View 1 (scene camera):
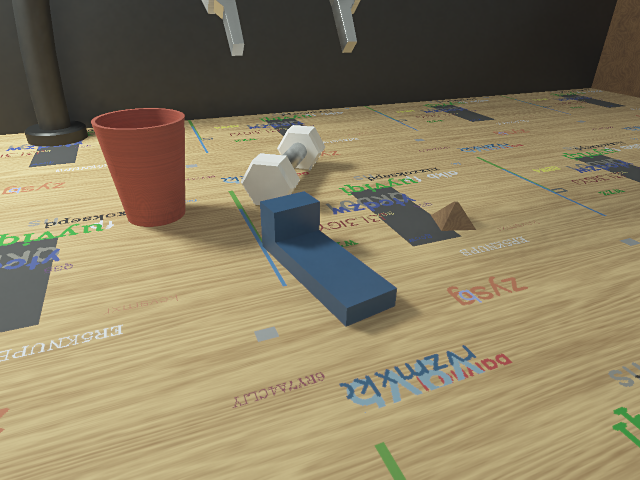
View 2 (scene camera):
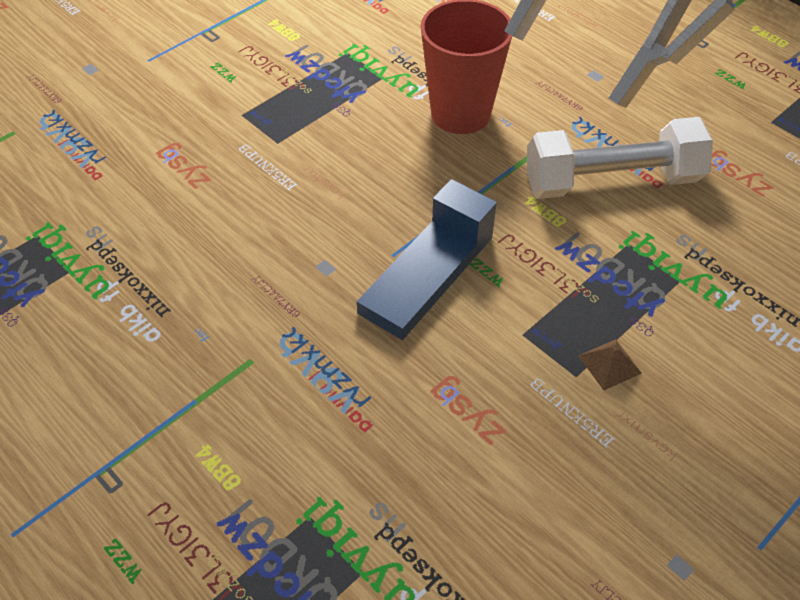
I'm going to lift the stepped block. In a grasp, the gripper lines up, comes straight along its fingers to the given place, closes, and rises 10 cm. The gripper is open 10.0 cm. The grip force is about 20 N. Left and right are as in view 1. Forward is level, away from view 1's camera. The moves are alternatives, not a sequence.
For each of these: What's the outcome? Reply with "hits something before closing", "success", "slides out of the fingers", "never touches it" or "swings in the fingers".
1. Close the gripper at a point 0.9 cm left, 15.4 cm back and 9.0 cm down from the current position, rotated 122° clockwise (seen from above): never touches it
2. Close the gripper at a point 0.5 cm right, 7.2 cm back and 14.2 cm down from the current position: success
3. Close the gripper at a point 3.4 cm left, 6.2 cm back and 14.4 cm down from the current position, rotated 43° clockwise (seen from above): hits something before closing
